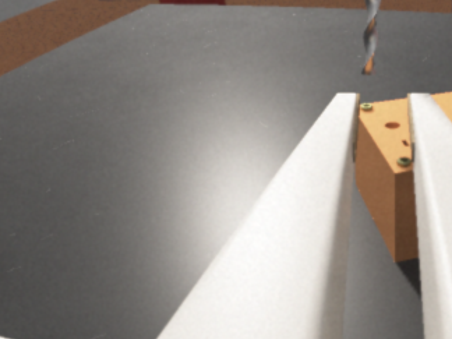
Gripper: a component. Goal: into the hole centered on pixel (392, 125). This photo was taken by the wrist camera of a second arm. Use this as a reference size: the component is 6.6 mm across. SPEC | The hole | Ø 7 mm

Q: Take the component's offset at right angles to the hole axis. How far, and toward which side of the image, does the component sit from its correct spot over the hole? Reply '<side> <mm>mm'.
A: left 9.8mm

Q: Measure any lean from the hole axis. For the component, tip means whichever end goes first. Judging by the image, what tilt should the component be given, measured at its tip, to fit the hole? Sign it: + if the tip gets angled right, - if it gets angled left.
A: 4°

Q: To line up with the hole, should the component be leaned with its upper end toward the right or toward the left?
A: Its upper end should be leaned toward the left.
